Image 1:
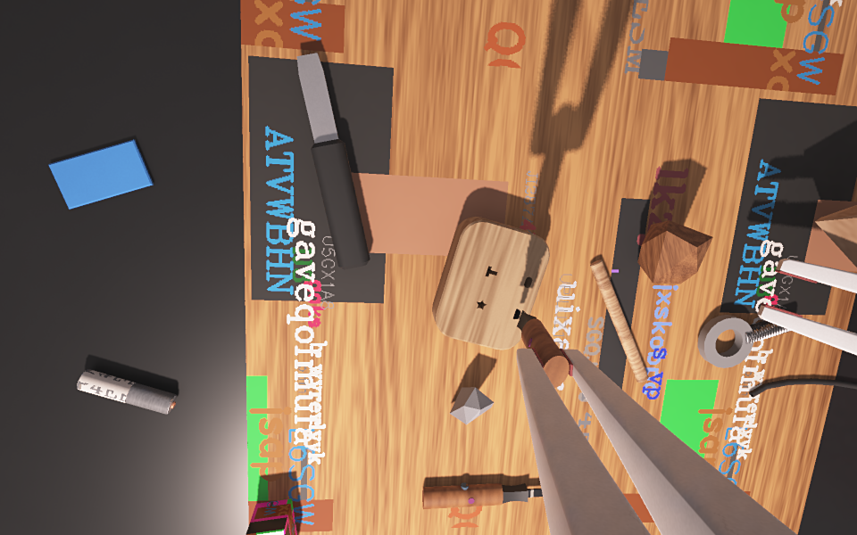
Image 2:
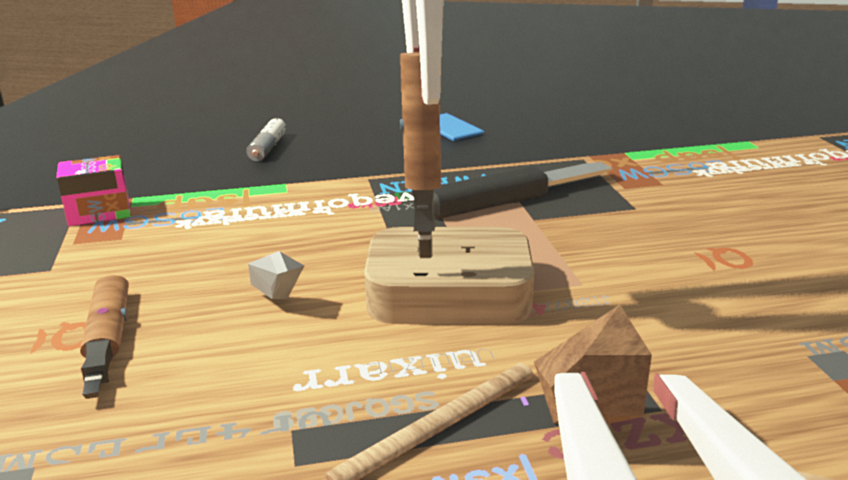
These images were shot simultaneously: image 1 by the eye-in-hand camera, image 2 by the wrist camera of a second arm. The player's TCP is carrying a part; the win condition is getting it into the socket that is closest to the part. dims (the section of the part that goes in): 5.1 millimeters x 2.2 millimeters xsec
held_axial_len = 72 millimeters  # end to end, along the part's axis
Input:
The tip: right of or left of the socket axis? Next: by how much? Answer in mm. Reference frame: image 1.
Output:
1 mm right
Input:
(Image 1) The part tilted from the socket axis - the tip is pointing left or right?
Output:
Right
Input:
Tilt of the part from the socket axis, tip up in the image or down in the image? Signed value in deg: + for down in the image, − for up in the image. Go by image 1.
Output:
1
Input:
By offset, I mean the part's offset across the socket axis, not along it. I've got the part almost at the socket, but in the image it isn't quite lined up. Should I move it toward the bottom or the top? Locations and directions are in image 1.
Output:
bottom
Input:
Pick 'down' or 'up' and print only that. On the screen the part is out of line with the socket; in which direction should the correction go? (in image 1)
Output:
down
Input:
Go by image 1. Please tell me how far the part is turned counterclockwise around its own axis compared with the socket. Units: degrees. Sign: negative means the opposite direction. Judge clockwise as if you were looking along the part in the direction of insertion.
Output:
-3
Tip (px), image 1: (522, 315)
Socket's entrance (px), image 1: (517, 314)
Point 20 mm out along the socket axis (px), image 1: (529, 327)
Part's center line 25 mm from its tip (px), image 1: (531, 331)
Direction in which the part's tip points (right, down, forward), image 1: [0.02, -0.19, 0.98]
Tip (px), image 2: (425, 257)
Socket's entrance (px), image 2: (420, 274)
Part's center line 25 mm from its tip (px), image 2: (423, 190)
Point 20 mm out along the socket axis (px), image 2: (419, 224)
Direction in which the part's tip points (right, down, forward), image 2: [0.03, 0.95, 0.32]
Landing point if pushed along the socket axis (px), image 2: (425, 274)
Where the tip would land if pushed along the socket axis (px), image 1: (518, 311)
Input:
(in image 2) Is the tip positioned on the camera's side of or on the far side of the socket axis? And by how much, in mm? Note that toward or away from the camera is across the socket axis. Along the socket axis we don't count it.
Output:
0 mm
